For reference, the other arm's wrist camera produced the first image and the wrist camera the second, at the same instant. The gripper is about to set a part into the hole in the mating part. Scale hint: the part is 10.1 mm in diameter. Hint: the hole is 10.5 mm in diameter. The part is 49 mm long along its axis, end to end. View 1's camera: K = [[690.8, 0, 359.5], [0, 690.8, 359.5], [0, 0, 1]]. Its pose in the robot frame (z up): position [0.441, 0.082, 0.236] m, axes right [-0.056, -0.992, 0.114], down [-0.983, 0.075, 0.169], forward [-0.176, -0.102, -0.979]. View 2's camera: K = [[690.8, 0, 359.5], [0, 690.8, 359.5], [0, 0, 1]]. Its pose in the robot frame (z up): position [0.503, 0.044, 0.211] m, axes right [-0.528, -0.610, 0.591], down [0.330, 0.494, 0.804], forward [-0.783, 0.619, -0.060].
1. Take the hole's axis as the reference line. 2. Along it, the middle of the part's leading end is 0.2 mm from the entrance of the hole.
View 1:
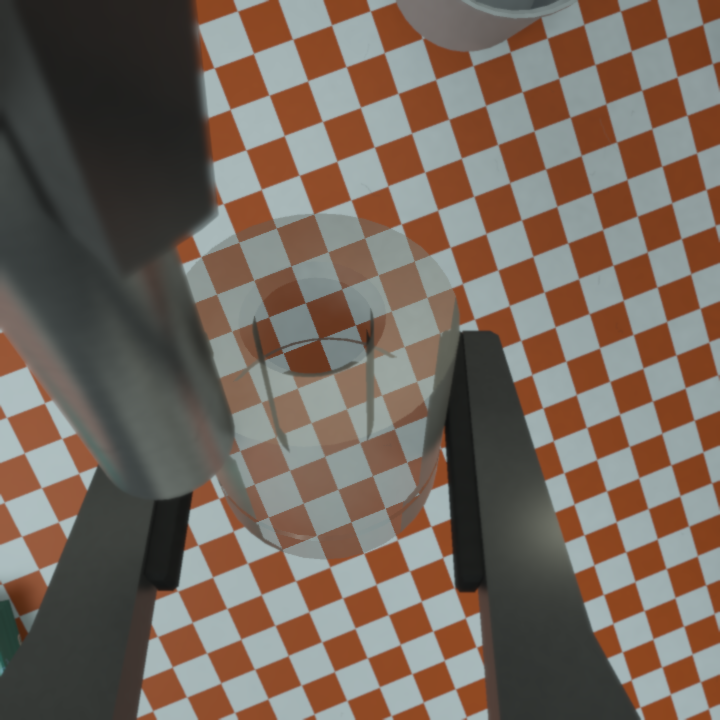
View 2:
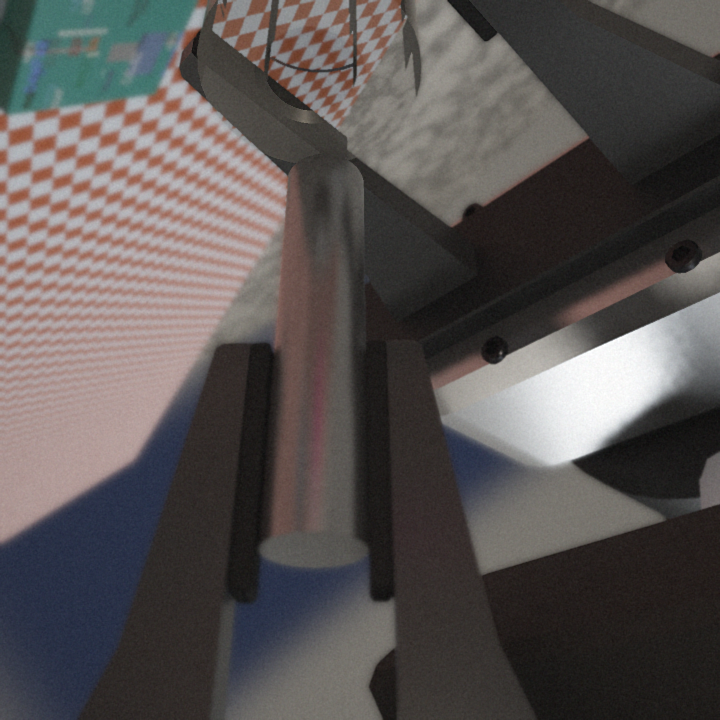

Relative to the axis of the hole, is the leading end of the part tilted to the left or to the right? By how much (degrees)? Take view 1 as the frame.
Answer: 0°
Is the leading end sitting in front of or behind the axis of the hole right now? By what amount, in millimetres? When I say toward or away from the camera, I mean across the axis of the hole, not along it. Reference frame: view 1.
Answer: In front, 8.0 mm
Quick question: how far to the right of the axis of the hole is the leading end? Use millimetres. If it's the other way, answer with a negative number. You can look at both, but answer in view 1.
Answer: -13.6
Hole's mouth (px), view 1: [312, 315]
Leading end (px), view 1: [167, 437]
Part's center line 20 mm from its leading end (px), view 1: [74, 252]
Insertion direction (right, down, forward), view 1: [0.02, 0.57, 0.82]
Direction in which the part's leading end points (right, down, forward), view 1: [0.02, 0.57, 0.82]
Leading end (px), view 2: [325, 184]
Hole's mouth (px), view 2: [310, 76]
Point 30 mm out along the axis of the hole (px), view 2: [299, 278]
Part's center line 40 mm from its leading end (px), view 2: [316, 461]
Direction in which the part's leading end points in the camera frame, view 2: [-0.01, -0.83, 0.56]
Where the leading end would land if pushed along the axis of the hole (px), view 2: [325, 183]
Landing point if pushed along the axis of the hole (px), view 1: [168, 438]
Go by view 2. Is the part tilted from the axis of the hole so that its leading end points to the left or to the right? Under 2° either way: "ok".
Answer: ok
